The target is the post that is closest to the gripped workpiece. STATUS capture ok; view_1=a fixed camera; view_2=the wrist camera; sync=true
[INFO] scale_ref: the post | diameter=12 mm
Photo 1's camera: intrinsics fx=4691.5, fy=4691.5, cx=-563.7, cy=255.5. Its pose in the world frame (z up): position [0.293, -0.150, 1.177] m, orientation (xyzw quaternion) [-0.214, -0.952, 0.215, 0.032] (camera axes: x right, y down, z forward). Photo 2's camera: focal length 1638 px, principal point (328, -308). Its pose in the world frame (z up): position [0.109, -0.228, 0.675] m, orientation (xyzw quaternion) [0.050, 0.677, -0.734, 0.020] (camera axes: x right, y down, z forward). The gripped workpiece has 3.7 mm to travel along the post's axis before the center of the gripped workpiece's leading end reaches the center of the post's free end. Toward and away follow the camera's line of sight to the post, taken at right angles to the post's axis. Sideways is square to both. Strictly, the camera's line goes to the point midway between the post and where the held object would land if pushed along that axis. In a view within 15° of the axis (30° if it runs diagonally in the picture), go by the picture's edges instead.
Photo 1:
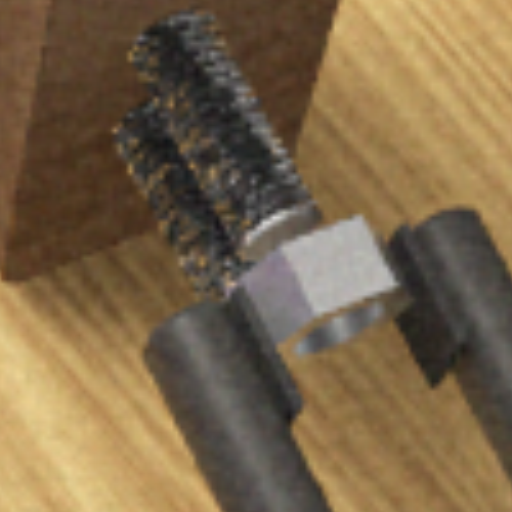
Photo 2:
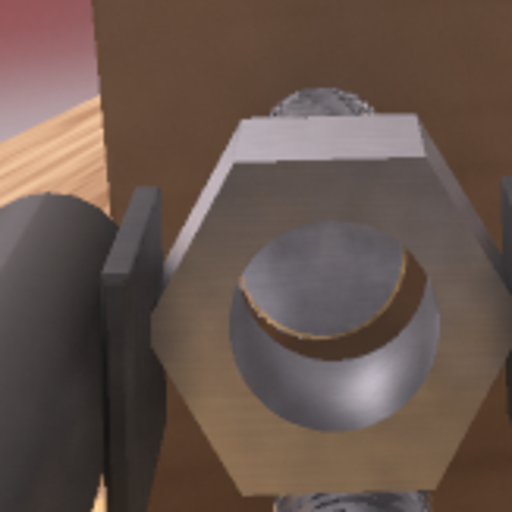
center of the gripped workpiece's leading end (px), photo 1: (301, 259)
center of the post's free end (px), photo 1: (281, 236)
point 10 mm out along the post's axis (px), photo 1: (318, 303)
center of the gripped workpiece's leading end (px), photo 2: (333, 265)
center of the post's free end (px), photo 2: (320, 251)
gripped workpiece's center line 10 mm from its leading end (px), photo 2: (334, 324)
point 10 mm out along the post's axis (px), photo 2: (319, 294)
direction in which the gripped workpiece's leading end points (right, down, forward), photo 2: [0.00, 0.01, 1.00]
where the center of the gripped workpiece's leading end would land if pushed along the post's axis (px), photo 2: (333, 250)
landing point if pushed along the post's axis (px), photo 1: (287, 234)

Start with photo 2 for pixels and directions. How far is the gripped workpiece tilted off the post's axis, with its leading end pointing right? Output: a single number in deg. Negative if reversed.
-0.2

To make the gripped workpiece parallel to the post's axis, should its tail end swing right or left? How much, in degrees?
left, 0.2 deg

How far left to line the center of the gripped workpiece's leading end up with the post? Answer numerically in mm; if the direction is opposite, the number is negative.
1

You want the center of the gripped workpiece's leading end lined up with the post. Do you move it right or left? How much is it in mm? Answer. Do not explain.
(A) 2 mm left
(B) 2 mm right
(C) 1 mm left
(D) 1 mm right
C

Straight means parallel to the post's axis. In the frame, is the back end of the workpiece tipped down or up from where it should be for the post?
down

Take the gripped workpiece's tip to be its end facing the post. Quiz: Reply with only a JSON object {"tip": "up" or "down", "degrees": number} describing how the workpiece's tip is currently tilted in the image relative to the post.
{"tip": "up", "degrees": 4.1}
